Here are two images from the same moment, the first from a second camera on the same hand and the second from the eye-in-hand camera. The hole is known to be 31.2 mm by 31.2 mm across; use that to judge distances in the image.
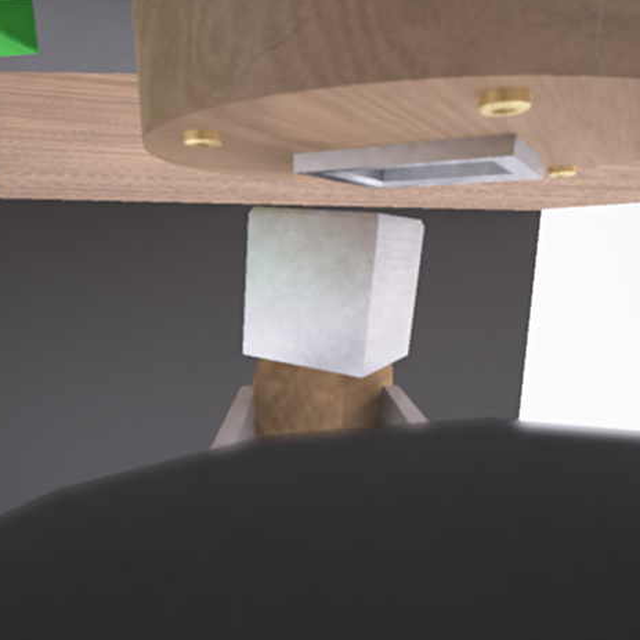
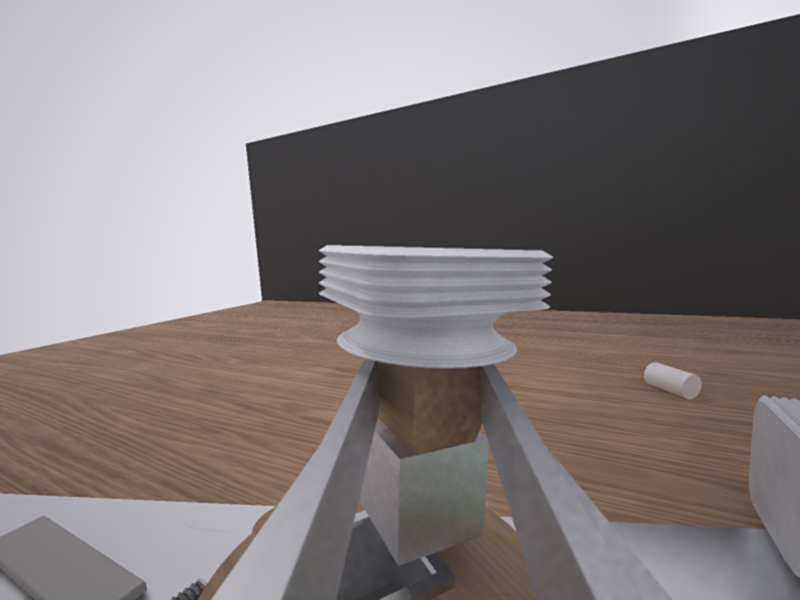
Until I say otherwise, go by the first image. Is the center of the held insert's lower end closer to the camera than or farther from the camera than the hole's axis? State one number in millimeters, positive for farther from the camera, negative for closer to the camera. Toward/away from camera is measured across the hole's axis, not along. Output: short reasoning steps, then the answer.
The first image: tip at (341,213), hole at (426,176)
The second image: tip at (418,520), hole at (365,556)
Let g be the gap along the axis, d the offset away from the first image's camera, and s the offset to the right in the first image
s ≈ -18.3 mm
In the first image it looks 7.4 mm out along the axis: 0.99 g + 0.1 d + 0.01 s = 7.4
In the second image it looks 7.5 mm out along the axis: 0.76 g + 0.65 d + 0.03 s = 7.5
Solving: g = 7.3 mm, d = 3.9 mm
So: 3.9

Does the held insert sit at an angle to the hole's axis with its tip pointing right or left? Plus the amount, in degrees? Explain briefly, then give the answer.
Tip at (341,213)
50 mm back along its center line: (323,420)
If it were straight, that would be at (338,422)
The difference has a component of 15.5 px left
At about 3.94 px/mm, that's 15.5 / 3.94 = 3.9 mm
Its tail end leans asin(3.9 / 50) = 4° that way, so its tip points right
So: 4° right

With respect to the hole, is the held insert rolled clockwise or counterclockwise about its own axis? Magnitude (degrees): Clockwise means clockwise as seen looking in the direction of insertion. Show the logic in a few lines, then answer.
Across its tip, its midline runs from (286,210) to (401,217)
Matched to the hole, that would run from (287,210) to (401,217)
So it's rolled about 0°
So: 0°

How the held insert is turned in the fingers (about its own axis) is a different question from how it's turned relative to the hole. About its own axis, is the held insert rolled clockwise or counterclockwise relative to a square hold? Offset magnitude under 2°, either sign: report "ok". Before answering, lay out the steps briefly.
Across its tip, its midline runs from (286,210) to (401,217)
Square in the fingers, that would run from (278,209) to (403,218)
So it's rolled about 29° counterclockwise
So: Counterclockwise
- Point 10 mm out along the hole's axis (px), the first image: (423,225)
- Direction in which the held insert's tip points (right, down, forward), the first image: [0.07, -0.95, -0.29]
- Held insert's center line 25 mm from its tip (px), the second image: (421,449)
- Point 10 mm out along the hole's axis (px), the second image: (363,527)
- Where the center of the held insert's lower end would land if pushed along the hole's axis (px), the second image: (419,539)
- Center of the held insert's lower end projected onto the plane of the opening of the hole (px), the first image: (341,180)
